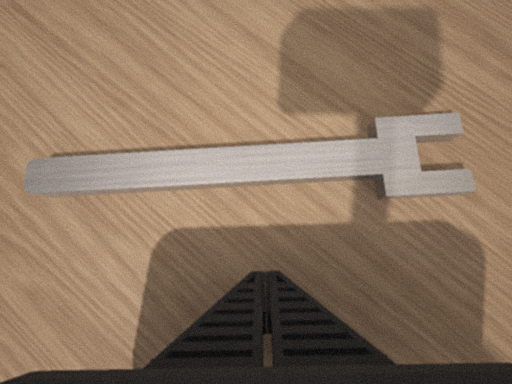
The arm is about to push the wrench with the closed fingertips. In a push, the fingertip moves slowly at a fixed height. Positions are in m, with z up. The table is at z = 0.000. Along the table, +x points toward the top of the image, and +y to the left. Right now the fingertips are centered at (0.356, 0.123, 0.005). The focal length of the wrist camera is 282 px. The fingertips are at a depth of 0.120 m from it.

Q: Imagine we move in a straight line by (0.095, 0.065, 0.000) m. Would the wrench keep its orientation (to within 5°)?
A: No
